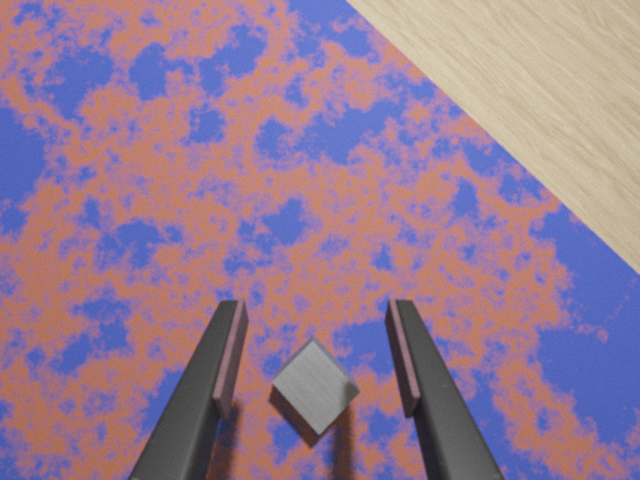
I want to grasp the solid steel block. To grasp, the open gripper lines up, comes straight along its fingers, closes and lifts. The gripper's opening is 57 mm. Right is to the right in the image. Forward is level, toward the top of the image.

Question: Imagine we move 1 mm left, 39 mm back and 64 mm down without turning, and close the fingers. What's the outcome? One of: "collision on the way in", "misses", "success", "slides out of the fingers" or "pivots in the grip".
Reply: slides out of the fingers

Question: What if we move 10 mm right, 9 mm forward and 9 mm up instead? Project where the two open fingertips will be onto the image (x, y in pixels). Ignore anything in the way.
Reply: (268, 288) and (416, 288)

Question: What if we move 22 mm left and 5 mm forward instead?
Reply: (193, 298) and (332, 297)

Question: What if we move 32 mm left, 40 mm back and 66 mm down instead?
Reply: (215, 370) and (311, 370)

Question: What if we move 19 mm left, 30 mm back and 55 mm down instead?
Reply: (232, 356) and (333, 355)

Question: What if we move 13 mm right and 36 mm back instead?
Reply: (278, 403) and (422, 403)

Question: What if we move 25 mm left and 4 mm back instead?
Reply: (184, 320) and (324, 320)

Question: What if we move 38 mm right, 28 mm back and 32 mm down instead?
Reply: (334, 363) and (449, 362)

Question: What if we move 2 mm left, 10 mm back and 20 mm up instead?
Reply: (228, 345) and (395, 344)
